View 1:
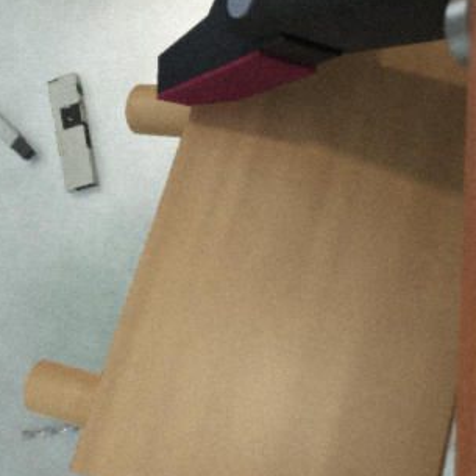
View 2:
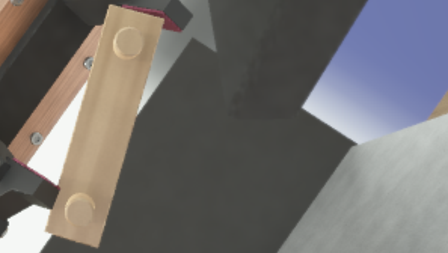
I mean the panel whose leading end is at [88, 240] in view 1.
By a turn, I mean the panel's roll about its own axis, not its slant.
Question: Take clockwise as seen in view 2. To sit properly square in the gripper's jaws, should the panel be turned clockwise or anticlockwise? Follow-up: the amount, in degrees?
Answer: clockwise, 19.2°

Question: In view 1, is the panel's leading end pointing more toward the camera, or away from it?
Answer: away
